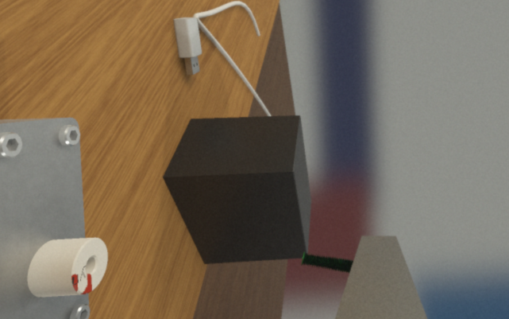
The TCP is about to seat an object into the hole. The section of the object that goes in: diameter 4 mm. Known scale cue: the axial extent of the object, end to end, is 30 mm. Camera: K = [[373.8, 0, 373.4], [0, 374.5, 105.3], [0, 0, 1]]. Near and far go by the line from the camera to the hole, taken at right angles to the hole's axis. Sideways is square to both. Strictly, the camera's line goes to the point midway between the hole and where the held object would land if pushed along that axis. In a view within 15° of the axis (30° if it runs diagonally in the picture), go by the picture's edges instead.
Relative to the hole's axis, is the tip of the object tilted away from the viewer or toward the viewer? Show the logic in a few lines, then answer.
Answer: If it were straight, the object would be seen about 83° from end-on
It's seen about 90° from end-on
Its back end leans 90 - 83 = 7° away from the viewer, so its tip points toward the viewer
So: Toward

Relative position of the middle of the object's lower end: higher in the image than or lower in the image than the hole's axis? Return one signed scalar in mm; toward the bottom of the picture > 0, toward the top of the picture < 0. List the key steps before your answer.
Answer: Tip at [302, 258], hole at [92, 265]
Gap along the axis ≈ 60.4 mm
Pushed straight in, it lands at [86, 271]
Its miss has a component of 6.4 px toward the bottom of the picture
Scale that way ≈ 3.89 px/mm
Offset = 6.4 / 3.89 = 1.6 mm
So: 1.6

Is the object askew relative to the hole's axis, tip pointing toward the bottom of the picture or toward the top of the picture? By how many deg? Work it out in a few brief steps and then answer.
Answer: Tip at [302, 258]
10 mm back along its center line: [335, 264]
If it were straight, that would be at [336, 256]
The difference has a component of 7.4 px toward the bottom of the picture
At about 3.65 px/mm, that's 7.4 / 3.65 = 2.0 mm
Its back end leans asin(2.0 / 10) = 12° that way, so its tip points toward the top of the picture
So: Up, 12 deg

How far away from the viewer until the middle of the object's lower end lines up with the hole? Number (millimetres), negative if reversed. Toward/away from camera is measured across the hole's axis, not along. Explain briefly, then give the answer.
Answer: Tip at [302, 258], hole at [92, 265]
Gap along the axis ≈ 60.4 mm
Pushed straight in, it lands at [86, 271]
Its miss has a component of 4.4 px toward the viewer
Scale that way ≈ 2.28 px/mm
Offset = 4.4 / 2.28 = 1.9 mm
So: 1.9
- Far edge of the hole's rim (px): [96, 264]
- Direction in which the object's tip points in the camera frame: [-0.98, -0.20, -0.10]
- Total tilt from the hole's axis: 13 deg
